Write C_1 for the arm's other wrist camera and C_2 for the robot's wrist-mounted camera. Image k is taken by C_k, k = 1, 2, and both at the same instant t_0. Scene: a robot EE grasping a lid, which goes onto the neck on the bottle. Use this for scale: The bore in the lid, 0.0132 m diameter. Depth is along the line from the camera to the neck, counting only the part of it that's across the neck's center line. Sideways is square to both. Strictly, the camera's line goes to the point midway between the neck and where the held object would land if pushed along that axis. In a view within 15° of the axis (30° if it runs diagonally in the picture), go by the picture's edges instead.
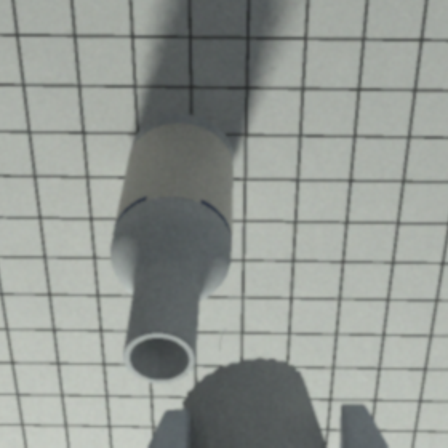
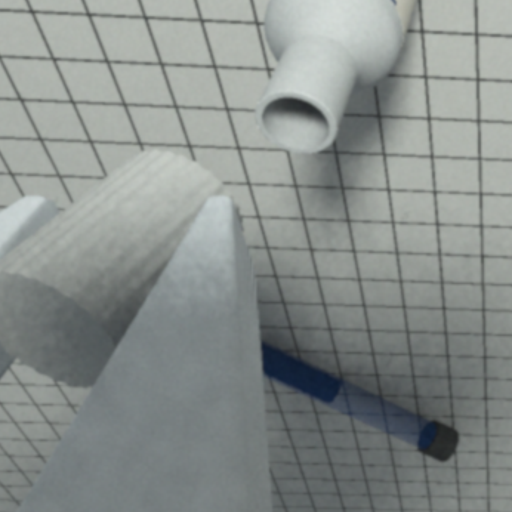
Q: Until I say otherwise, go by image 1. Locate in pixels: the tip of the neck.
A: [159, 359]

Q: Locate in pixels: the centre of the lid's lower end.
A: [243, 399]

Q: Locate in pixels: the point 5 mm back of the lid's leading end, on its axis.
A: [252, 430]

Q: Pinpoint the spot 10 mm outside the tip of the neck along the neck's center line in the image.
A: [153, 411]

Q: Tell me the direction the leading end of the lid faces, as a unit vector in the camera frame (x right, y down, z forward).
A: [-0.22, -0.55, 0.80]

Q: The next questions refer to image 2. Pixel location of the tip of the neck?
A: [295, 123]

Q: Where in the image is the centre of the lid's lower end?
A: [182, 205]

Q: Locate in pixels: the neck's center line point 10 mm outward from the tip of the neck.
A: [277, 168]

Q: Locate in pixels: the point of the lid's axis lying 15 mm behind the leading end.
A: [108, 275]

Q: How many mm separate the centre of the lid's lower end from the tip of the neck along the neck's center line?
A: 12.3 mm

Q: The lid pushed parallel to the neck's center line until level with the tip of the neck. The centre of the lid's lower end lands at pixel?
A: [212, 149]

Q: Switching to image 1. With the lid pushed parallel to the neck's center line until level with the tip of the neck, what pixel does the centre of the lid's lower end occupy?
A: [243, 334]

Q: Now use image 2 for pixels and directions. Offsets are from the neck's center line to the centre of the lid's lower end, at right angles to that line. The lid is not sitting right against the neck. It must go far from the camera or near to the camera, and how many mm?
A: Near to the camera, by 11.6 mm.

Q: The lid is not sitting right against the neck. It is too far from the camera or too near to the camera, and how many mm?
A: Too far from the camera, by 11.6 mm.

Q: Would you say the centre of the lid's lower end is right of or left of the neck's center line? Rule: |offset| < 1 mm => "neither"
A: left

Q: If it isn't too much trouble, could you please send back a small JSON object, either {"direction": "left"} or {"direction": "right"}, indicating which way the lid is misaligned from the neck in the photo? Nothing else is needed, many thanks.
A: {"direction": "left"}

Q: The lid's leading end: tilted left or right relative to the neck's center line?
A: right

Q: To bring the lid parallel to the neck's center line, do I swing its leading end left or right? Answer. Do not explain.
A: left
